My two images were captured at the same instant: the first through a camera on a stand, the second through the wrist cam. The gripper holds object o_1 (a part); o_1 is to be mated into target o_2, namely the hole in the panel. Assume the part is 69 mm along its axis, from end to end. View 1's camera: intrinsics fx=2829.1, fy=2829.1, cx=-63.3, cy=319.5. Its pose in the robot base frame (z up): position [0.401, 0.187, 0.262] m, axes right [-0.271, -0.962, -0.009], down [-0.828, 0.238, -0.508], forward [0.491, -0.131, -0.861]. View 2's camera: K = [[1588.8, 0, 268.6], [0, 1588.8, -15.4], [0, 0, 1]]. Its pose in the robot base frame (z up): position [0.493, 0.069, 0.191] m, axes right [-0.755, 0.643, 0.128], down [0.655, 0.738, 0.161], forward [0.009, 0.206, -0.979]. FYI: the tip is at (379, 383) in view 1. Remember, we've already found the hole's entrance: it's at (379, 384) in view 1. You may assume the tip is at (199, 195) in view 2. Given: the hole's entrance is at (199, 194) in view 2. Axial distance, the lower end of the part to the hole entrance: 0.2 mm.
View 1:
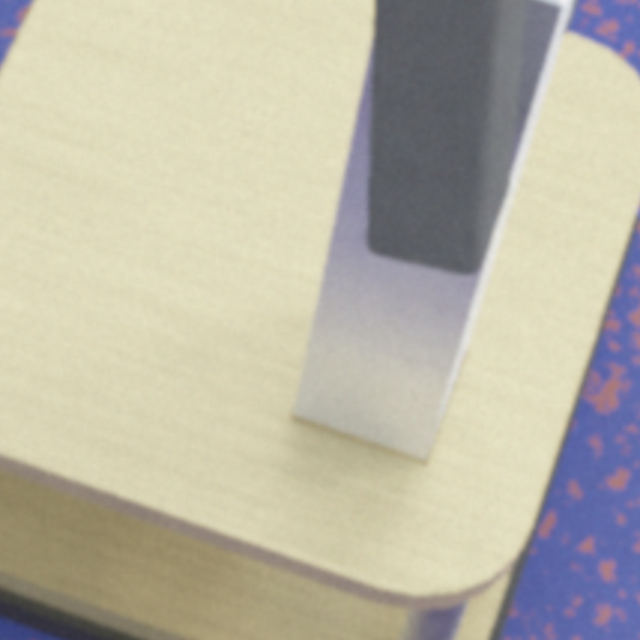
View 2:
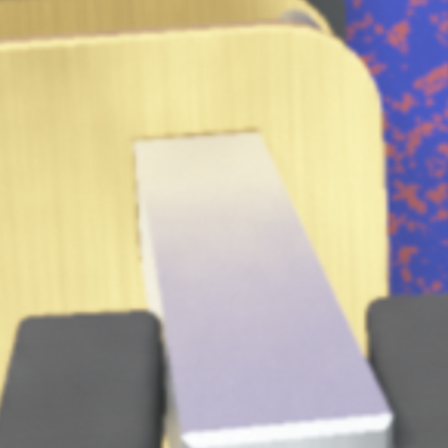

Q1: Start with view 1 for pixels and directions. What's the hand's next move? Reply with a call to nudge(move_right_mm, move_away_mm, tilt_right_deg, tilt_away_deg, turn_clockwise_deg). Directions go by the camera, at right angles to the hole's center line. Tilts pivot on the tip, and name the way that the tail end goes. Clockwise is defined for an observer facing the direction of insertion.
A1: nudge(0.0, 0.0, 0, 0, 0)
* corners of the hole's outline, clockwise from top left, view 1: (333, 304), (468, 349), (426, 466), (288, 419)
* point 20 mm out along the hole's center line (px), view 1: (408, 271)
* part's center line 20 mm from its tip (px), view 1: (409, 269)
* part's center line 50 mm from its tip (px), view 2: (256, 396)
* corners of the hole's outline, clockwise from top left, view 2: (131, 137), (260, 127), (265, 250), (139, 261)
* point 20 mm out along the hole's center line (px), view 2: (218, 258)
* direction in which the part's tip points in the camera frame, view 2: [-0.12, -0.16, 0.98]
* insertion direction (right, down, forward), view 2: [-0.13, -0.16, 0.98]
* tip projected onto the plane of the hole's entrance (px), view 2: (199, 194)
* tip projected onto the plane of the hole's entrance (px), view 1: (379, 384)
